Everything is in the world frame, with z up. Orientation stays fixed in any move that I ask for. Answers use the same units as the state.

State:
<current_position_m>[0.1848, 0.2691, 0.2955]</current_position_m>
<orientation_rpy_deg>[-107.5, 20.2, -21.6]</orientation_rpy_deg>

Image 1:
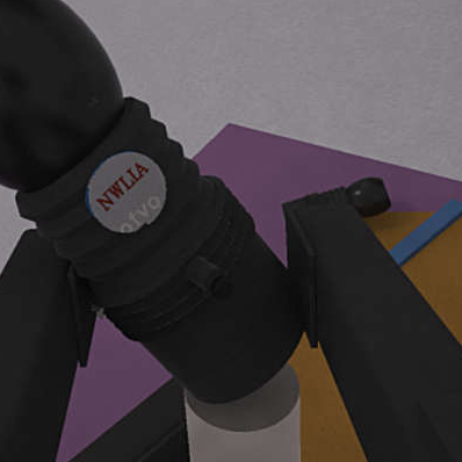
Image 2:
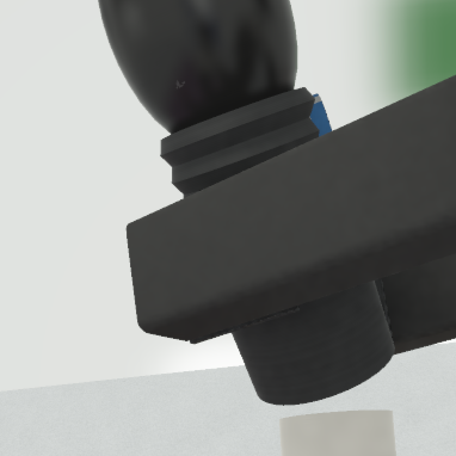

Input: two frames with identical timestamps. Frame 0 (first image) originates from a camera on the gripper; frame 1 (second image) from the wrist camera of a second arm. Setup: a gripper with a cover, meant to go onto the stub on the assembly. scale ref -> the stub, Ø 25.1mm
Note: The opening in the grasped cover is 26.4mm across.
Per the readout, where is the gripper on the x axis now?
0.1848 m
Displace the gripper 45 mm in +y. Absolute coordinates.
[0.1848, 0.3141, 0.2955]
